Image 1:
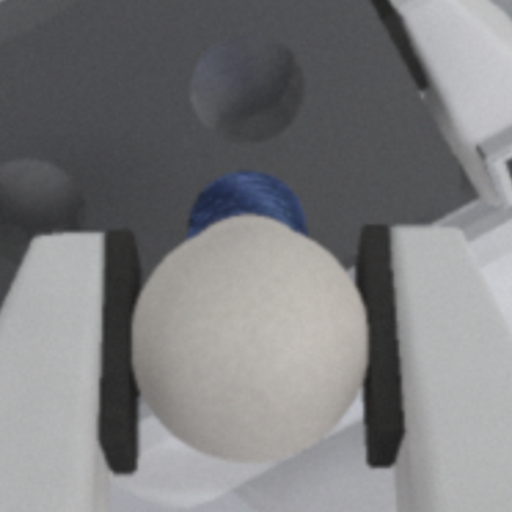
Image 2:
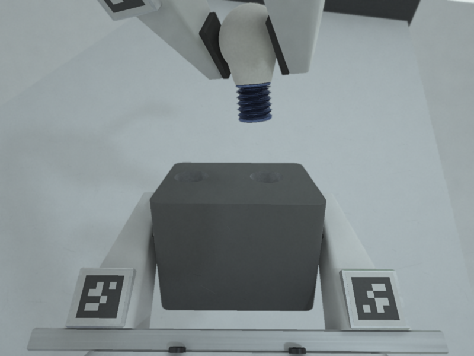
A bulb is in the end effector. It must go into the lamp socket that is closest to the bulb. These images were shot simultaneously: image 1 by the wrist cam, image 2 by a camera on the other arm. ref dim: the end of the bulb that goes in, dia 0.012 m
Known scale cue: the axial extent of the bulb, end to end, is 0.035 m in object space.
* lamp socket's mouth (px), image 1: (247, 89)
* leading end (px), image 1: (247, 222)
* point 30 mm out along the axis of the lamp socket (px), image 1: (271, 167)
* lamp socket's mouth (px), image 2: (266, 176)
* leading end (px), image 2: (255, 119)
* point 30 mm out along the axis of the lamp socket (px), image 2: (270, 97)
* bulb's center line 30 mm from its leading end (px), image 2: (249, 20)
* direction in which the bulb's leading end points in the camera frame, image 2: [0.08, 0.93, 0.37]
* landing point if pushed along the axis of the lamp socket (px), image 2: (253, 182)
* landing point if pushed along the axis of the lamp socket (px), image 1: (232, 155)

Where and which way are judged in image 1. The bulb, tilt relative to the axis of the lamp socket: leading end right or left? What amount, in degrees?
right, 4 degrees

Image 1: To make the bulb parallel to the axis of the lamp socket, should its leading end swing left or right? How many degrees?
left, 4 degrees

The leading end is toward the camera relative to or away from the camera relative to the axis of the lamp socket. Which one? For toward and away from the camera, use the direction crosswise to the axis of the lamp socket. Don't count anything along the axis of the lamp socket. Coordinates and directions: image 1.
away

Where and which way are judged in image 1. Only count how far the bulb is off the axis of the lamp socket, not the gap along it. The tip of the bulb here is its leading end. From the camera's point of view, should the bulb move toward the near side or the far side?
Toward the near side.

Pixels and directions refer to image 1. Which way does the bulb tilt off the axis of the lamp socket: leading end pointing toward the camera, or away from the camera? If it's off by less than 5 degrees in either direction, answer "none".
none

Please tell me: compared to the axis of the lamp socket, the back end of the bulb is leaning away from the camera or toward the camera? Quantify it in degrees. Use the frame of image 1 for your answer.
away, 3 degrees
